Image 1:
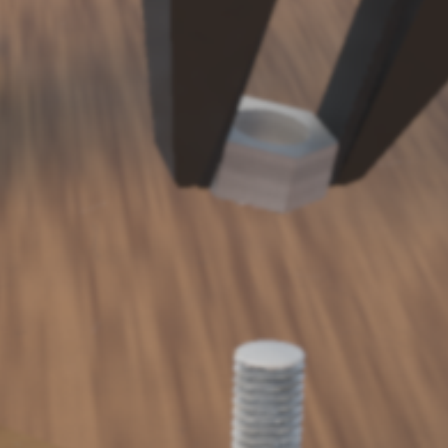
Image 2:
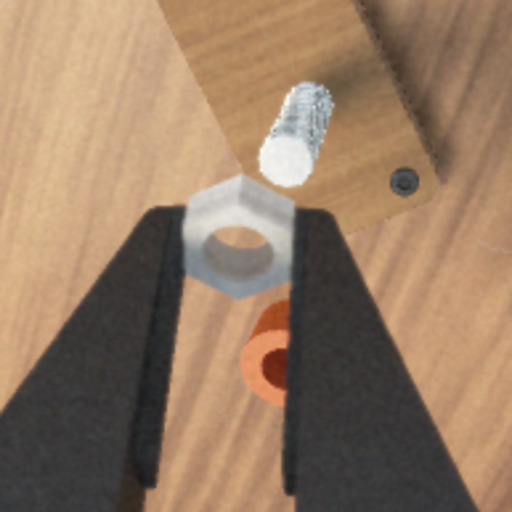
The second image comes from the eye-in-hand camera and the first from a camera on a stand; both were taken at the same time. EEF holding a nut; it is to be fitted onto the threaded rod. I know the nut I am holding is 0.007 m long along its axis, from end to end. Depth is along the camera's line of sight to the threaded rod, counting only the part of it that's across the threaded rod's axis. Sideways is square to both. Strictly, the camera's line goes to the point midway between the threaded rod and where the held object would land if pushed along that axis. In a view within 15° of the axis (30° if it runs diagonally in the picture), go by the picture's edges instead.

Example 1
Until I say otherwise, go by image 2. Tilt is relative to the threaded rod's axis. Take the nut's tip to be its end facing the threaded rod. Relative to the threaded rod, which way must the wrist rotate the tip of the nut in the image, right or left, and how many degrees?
Right, 8.9 degrees
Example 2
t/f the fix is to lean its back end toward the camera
true
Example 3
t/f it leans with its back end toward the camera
false
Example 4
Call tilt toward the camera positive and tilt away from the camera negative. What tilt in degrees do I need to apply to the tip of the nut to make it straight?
-10.0°
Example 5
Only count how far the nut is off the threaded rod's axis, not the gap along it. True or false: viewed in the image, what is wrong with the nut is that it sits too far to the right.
False
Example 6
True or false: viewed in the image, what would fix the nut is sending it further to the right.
True
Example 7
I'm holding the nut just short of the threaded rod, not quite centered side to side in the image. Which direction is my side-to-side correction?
Rightward.
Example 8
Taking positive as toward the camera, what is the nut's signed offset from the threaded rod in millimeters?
-2 mm
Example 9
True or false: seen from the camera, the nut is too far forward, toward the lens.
False
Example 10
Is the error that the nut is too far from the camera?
Yes
